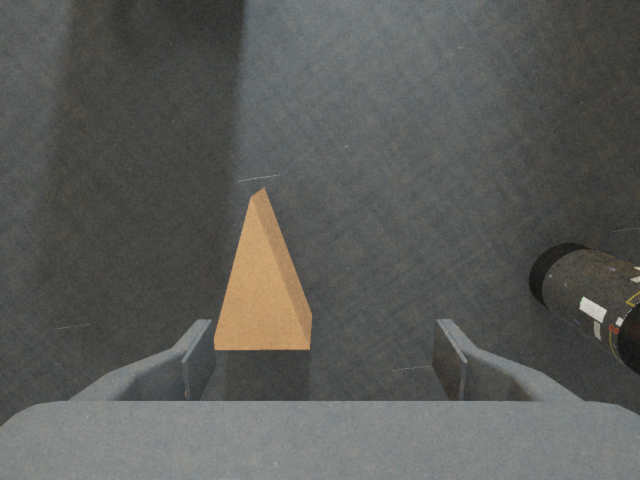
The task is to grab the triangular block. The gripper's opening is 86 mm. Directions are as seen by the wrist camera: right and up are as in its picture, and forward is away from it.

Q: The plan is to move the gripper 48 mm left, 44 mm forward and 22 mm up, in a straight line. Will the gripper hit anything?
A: No.

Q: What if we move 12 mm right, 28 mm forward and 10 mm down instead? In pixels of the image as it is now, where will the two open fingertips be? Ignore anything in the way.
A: [258, 346] and [440, 346]

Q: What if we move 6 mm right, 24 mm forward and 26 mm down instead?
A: [241, 383] and [429, 383]

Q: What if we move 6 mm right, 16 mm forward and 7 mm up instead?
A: [238, 315] and [434, 314]

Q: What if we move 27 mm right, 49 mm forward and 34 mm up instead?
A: [291, 252] and [454, 251]

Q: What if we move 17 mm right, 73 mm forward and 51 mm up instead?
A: [279, 222] and [423, 221]

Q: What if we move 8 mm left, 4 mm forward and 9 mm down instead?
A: [196, 362] and [410, 361]

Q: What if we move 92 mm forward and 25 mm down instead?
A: [256, 339] and [388, 339]
